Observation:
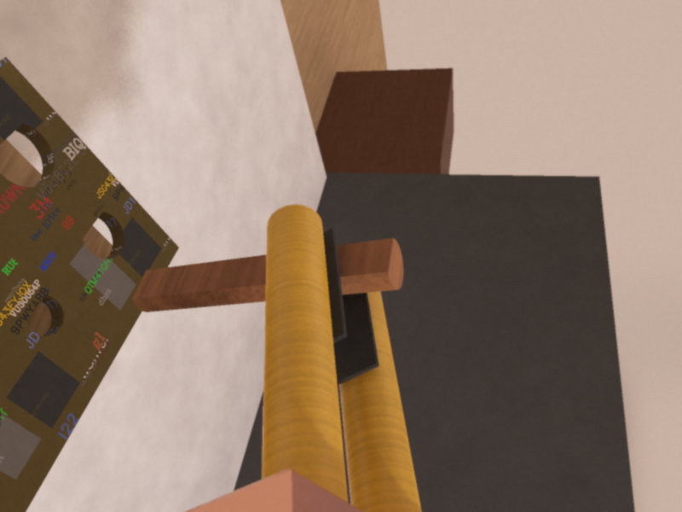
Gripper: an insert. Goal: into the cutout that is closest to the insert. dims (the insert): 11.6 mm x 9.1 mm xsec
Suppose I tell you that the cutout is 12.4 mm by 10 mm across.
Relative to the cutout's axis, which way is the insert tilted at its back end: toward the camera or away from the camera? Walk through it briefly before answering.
If it were straight, the insert would be seen about 43° from end-on
It's seen about 47° from end-on
Its back end leans 47 - 43 = 4° away from the camera, so its leading end points toward the camera
Answer: Away
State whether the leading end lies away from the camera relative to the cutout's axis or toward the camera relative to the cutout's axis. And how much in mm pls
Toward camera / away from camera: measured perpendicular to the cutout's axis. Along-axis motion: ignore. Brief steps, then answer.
Leading end at (146, 291), cutout at (45, 315)
Gap along the axis ≈ 43.5 mm
Pushed straight in, it lands at (48, 313)
Its miss has a component of 3.8 px away from the camera
Scale that way ≈ 3.05 px/mm
Offset = 3.8 / 3.05 = 1.2 mm
Answer: 1.2 mm away
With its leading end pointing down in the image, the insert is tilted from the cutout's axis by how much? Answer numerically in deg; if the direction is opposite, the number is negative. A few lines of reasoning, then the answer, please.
Leading end at (146, 291)
50 mm back along its center line: (309, 273)
If it were straight, that would be at (297, 256)
The difference has a component of 18.7 px down in the image
At about 4.27 px/mm, that's 18.7 / 4.27 = 4.4 mm
Its back end leans asin(4.4 / 50) = 5° that way, so its leading end points up in the image
Answer: -5
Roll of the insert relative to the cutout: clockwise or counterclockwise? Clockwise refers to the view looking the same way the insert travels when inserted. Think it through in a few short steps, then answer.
Across its leading end, its midline runs from (138, 308) to (154, 274)
Matched to the cutout, that would run from (137, 307) to (156, 275)
So it's rolled about 6° counterclockwise
Answer: Counterclockwise
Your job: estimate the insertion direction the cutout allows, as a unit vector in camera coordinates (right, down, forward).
[-0.86, 0.19, 0.47]
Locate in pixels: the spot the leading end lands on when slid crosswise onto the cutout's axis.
(143, 293)
